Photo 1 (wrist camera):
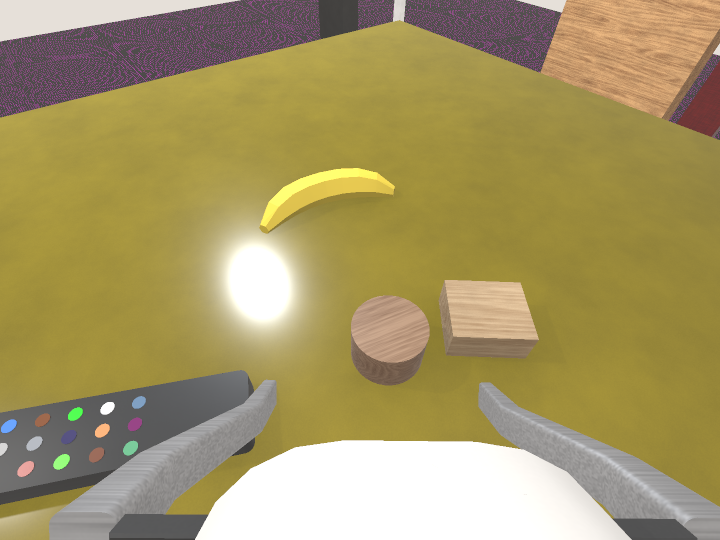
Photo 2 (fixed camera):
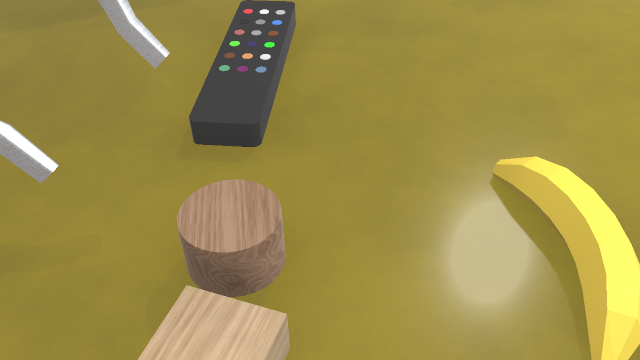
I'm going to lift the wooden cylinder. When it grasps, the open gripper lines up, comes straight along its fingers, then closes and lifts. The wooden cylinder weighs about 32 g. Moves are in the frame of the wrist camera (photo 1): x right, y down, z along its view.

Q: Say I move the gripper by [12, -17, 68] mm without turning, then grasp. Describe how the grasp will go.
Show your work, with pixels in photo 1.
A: Open fingertips: [322, 328] and [463, 330]
Their height above the table: 27 mm
Way in: clear.
The fingers overlap it by 9 mm from their tips.
Width at the pads: 46 mm
Once gripped, the pads press on it head-on.
Weight: about 32 g
Center of mass: [388, 339]
The pads can hold that.
Answer: It's held firmly, and lifts cleanly.
